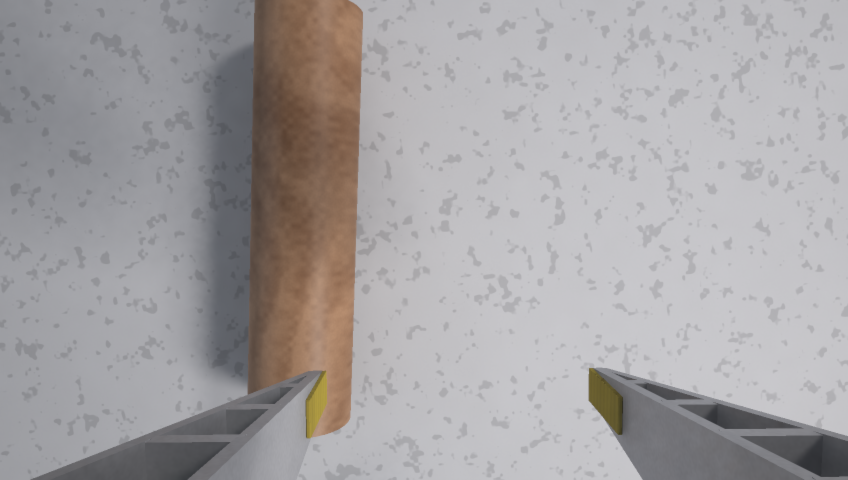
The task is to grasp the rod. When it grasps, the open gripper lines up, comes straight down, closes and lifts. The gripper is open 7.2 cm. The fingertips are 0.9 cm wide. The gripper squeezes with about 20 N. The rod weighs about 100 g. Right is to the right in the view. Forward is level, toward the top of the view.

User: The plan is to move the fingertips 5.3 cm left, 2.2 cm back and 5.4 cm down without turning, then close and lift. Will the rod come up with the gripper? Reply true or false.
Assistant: true

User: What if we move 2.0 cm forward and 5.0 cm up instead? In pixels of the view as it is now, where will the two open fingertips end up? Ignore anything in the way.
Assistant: [276, 374] and [679, 370]

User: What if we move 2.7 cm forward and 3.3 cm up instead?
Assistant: [297, 314] and [641, 311]
